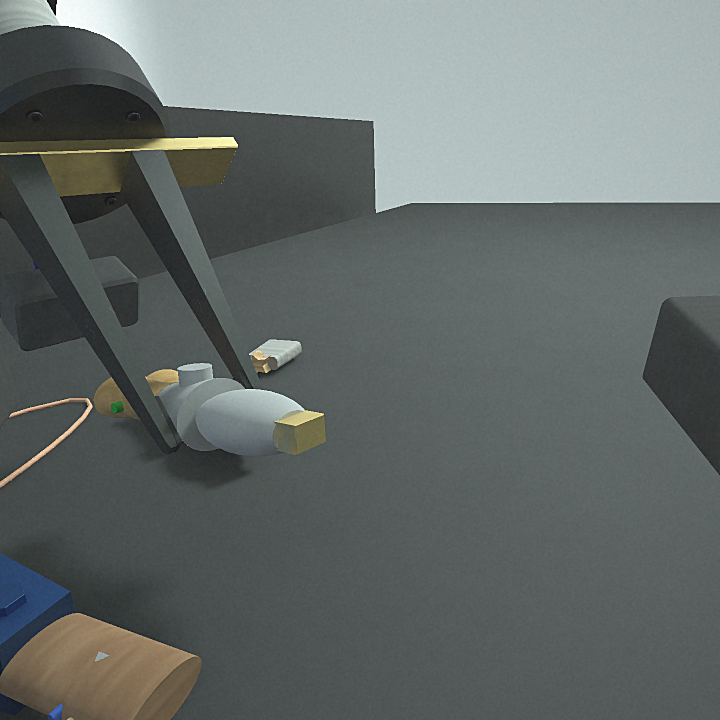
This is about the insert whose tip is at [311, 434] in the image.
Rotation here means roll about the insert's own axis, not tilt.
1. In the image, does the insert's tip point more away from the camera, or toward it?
toward
